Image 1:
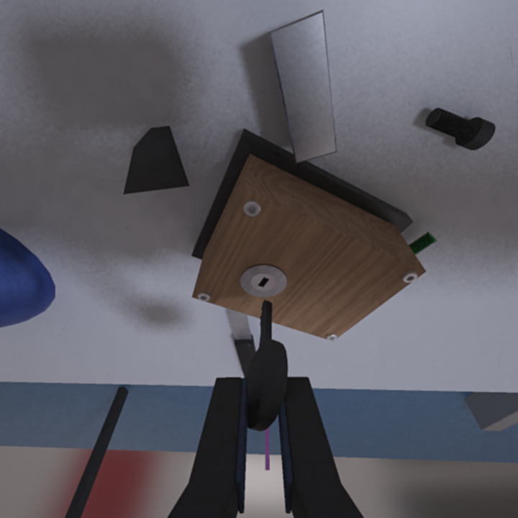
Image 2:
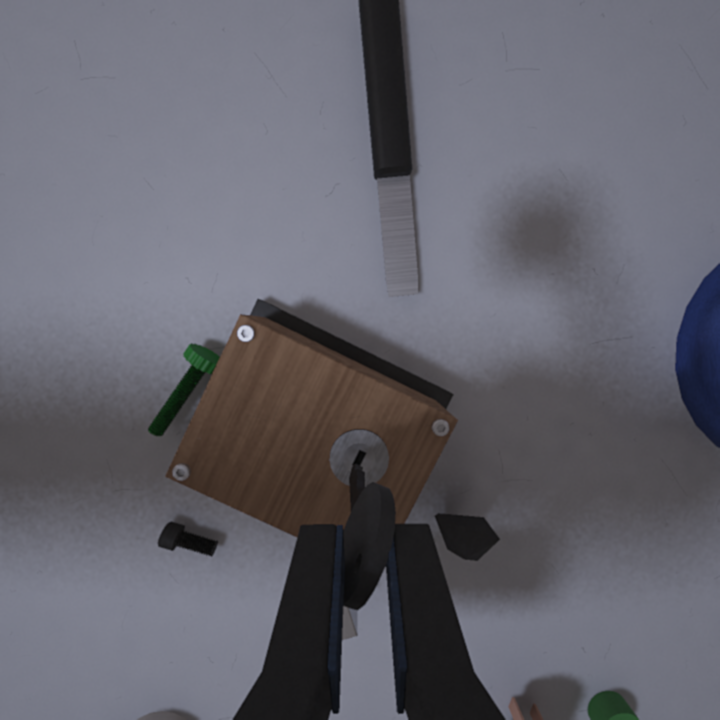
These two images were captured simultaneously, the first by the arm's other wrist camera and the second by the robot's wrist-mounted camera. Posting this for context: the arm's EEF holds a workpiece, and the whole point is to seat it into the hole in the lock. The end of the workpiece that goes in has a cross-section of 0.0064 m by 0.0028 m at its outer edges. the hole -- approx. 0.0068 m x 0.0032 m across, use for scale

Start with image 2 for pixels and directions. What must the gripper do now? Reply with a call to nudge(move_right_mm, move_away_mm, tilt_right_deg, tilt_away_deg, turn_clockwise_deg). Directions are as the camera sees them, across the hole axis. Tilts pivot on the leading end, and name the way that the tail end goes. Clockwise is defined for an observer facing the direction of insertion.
nudge(1.4, 1.1, -2, -6, 1)
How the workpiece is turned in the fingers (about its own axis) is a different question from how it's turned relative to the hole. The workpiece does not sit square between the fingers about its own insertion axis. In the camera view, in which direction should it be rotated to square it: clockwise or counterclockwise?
Counterclockwise
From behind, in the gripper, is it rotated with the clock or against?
with
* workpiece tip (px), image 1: [266, 301]
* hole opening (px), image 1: [263, 282]
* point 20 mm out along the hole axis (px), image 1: [263, 316]
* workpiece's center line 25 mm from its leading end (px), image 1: [264, 349]
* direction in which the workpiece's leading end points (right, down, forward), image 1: [0.07, -0.58, 0.81]
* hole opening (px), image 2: [359, 458]
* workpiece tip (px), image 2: [356, 467]
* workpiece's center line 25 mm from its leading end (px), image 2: [360, 510]
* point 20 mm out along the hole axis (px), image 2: [360, 481]
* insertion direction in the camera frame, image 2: [-0.01, -0.08, 1.00]
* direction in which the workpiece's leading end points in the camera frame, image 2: [-0.04, -0.17, 0.98]
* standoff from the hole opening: 11.2 mm
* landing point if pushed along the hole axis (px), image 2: [355, 456]
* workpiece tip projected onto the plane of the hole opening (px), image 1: [266, 283]
